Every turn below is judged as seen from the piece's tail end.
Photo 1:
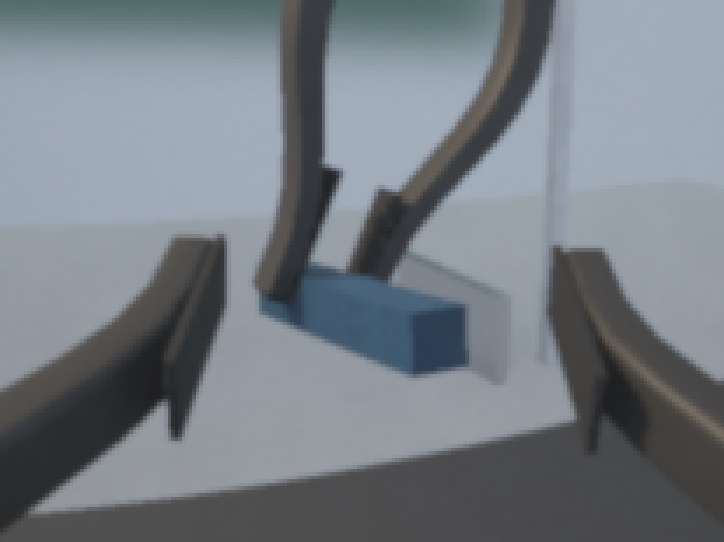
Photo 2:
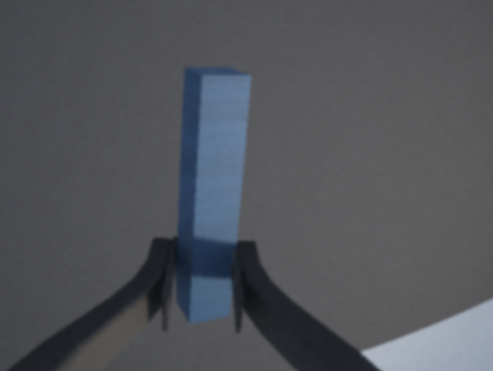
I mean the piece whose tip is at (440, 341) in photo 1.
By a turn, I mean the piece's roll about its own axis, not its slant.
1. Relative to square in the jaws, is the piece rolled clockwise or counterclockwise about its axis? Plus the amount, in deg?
Clockwise, 22 degrees

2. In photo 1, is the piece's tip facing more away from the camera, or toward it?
Toward

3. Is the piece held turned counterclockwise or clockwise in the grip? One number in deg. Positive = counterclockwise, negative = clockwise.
-22
